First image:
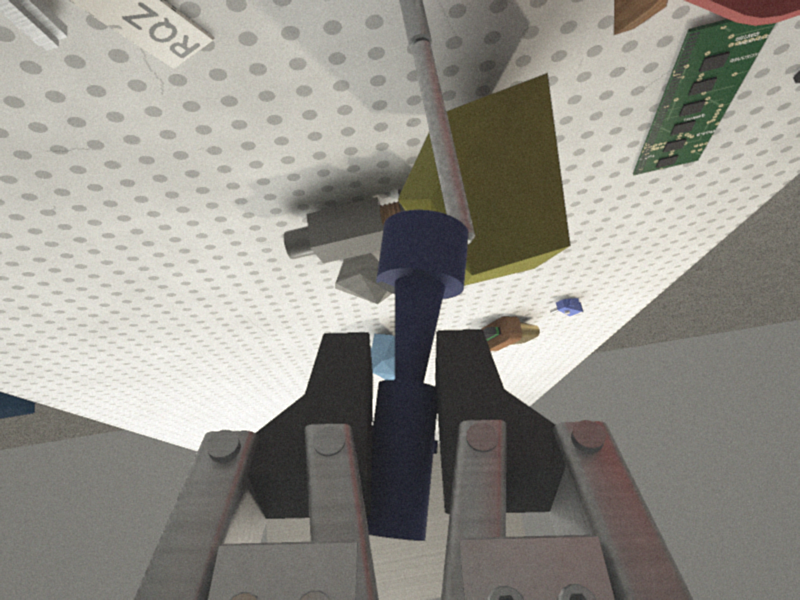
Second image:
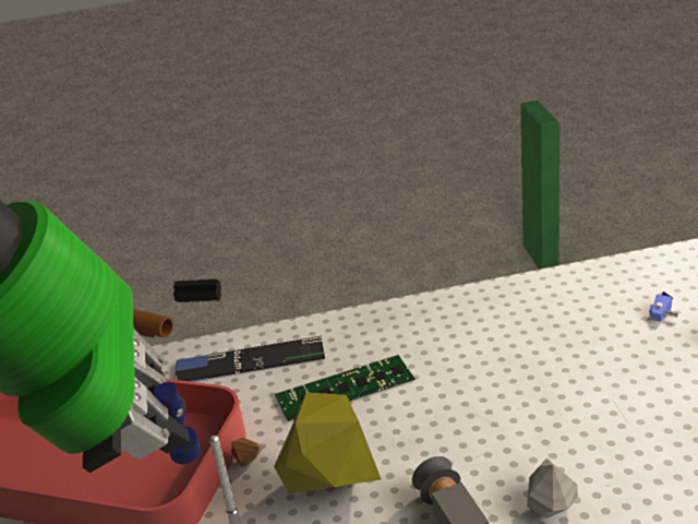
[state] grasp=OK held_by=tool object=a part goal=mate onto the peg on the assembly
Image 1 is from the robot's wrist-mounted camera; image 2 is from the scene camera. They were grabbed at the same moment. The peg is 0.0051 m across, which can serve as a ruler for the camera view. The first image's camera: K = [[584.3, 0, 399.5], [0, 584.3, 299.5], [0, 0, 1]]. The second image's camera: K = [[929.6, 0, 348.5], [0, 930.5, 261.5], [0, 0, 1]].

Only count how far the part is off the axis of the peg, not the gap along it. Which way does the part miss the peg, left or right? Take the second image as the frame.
left
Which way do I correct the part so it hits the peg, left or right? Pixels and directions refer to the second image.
right
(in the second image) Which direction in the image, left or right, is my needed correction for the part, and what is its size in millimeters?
Right, 17 mm
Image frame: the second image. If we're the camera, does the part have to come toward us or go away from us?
away from us
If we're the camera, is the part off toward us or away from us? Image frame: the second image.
toward us
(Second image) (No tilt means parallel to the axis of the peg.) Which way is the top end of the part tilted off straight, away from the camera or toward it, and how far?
Toward the camera, 16 degrees
